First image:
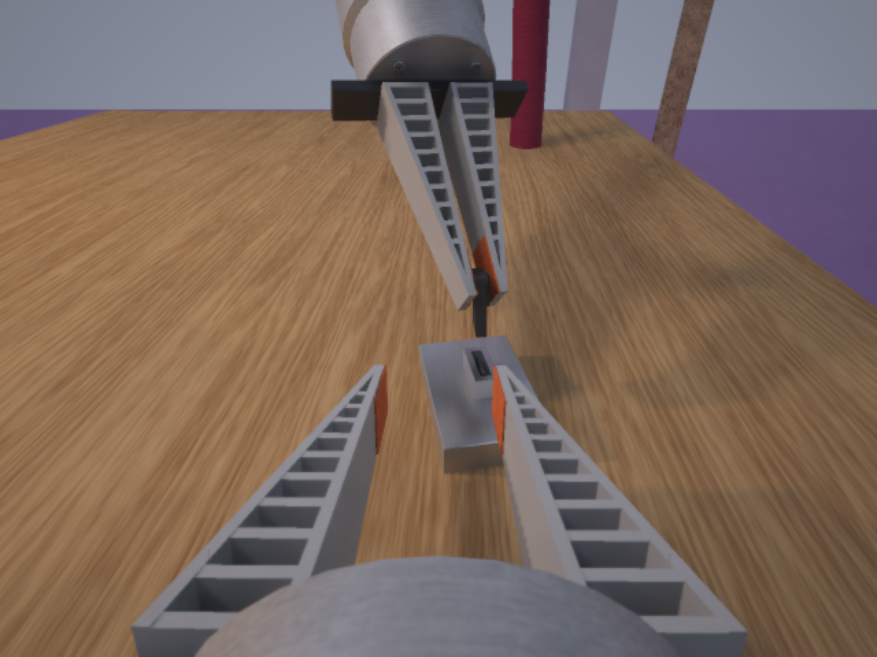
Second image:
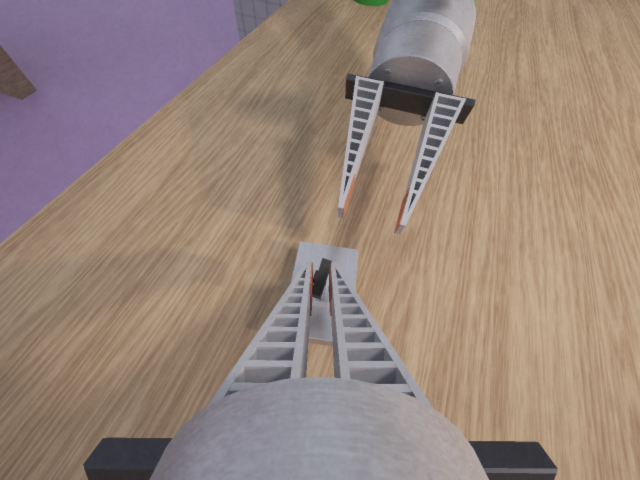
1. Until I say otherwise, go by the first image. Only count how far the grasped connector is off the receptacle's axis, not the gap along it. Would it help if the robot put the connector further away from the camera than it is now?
No
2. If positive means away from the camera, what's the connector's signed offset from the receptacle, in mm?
+6 mm
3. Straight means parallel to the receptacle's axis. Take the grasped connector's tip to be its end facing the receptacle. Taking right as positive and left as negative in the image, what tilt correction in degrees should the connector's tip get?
-3°
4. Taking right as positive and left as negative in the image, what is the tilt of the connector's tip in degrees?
3°
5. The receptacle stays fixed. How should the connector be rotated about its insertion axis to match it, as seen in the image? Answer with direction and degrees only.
counterclockwise 10 degrees
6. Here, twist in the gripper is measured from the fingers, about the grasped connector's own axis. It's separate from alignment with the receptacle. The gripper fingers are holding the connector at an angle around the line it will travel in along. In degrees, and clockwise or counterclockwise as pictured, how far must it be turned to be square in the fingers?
18 degrees, counterclockwise
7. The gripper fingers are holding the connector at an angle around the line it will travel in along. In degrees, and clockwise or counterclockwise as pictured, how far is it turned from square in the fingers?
18 degrees, clockwise
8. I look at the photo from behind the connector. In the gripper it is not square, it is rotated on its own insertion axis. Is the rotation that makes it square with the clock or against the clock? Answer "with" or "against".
against
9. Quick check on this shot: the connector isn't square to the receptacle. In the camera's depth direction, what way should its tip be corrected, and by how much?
Away from the camera, 14°
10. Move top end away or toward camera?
toward
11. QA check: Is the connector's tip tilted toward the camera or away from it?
The tip is tilted 14° toward the camera.
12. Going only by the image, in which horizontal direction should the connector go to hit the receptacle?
Rightward
